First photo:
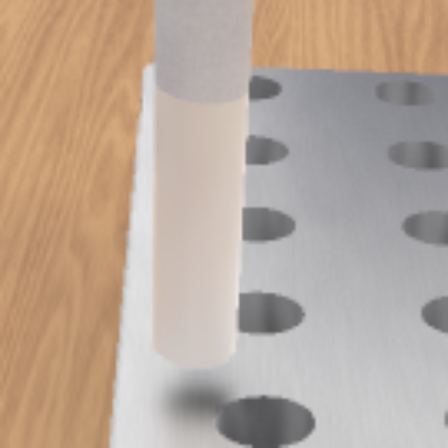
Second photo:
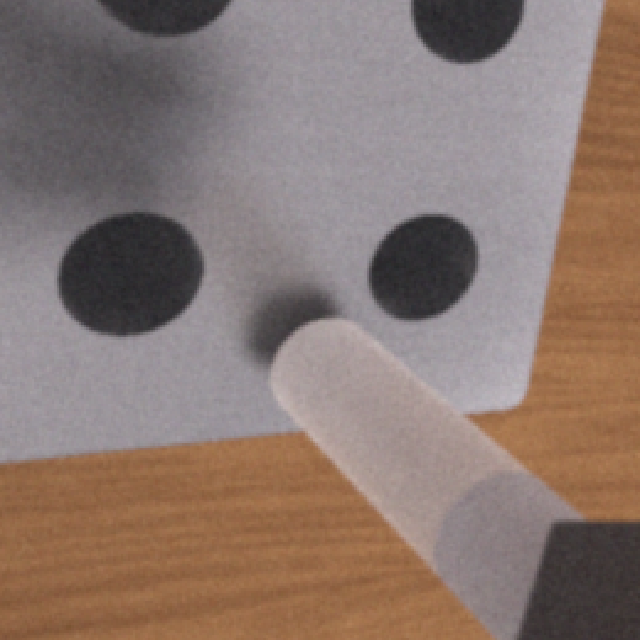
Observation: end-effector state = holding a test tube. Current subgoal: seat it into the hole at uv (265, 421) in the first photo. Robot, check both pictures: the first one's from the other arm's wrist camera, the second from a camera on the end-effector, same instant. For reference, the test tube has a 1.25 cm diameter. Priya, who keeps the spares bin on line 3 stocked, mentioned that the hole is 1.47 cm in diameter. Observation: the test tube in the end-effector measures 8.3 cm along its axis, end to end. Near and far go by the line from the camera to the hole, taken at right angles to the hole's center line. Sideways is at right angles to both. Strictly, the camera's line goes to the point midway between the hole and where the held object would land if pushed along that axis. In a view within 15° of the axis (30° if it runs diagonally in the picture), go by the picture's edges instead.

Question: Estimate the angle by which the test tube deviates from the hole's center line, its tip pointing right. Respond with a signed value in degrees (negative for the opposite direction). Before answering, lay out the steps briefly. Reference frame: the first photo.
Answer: Tip at (194, 349)
50 mm back along its center line: (203, 21)
If it were straight, that would be at (181, 12)
The difference has a component of 22.1 px right
At about 7.8 px/mm, that's 22.1 / 7.8 = 2.8 mm
Its tail end leans asin(2.8 / 50) = 3° that way, so its tip points left
So: -3

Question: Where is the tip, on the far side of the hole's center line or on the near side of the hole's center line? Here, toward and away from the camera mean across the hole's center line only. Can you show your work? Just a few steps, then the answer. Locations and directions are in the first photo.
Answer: The first photo: tip at (194, 349), hole at (265, 421)
The second photo: tip at (319, 364), hole at (424, 268)
Let g be the gap along the axis, d the offset away from the first photo's camera, and s the offset to the right in the first photo
s ≈ -10.2 mm
In the first photo it looks 10.7 mm out along the axis: 0.85 g + 0.52 d + 0.01 s = 10.7
In the second photo it looks -0.7 mm out along the axis: 0.55 g - 0.64 d - 0.54 s = -0.7
Solving: g = 4.4 mm, d = 13.5 mm
So: Far side

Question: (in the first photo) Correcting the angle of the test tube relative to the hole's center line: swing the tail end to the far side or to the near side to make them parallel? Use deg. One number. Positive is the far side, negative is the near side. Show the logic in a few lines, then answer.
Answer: If it were straight, the test tube would be seen about 61° from end-on
It's seen about 58° from end-on
Its tail end leans 61 - 58 = 3° to the near side, so its tip points to the far side
So: +3
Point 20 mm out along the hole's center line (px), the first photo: (264, 298)
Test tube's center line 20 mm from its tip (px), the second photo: (393, 435)
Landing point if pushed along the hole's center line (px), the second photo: (307, 348)
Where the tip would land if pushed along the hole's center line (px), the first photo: (195, 375)

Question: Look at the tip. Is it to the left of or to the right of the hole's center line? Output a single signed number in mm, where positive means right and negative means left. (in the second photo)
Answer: -16.8

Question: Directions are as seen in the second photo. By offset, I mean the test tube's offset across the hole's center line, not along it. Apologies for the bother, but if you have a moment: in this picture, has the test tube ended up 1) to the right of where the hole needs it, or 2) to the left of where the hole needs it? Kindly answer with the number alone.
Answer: 2
